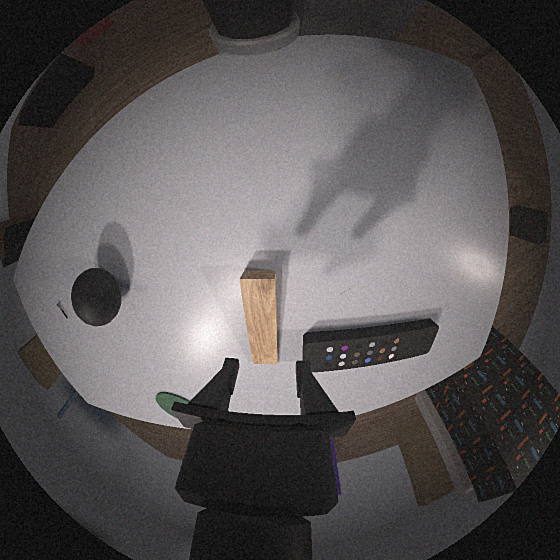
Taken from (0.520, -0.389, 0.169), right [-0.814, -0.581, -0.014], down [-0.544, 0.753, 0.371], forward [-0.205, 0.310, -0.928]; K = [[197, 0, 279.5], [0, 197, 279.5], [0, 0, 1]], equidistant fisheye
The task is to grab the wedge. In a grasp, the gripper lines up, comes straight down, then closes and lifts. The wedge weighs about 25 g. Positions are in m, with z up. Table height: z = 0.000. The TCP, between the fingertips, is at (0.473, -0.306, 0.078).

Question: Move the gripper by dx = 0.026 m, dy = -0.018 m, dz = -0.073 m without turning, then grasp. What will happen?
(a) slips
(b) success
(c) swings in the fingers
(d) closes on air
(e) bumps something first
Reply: b

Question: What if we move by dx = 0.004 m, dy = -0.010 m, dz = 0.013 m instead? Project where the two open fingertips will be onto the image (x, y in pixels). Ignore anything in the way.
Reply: (237, 365) and (302, 367)

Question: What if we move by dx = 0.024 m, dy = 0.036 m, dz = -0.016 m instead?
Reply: (196, 357) and (240, 361)

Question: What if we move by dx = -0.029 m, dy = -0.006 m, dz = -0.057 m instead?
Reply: (280, 328) and (320, 328)

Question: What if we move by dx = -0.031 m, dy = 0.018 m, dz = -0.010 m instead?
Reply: (264, 381) and (311, 382)

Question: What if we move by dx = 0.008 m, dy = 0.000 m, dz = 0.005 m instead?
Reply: (226, 361) and (285, 364)

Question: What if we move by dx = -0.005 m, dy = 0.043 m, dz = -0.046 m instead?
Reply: (230, 354) and (268, 356)

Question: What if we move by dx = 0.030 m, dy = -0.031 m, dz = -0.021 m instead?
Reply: (228, 290) and (285, 291)

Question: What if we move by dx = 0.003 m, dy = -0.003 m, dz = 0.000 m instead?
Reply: (237, 358) and (294, 360)
